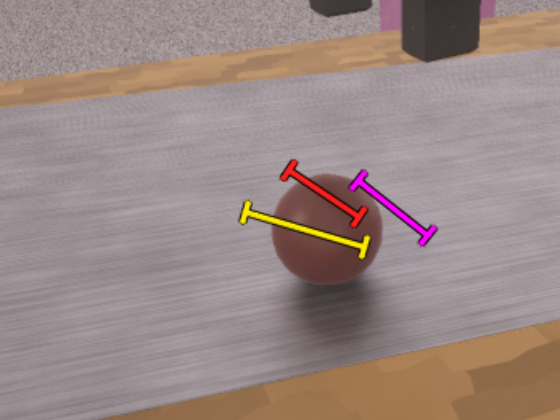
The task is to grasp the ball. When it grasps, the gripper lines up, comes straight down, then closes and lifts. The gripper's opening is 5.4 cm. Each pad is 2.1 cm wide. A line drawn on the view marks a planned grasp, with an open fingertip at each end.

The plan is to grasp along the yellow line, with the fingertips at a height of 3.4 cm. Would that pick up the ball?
No
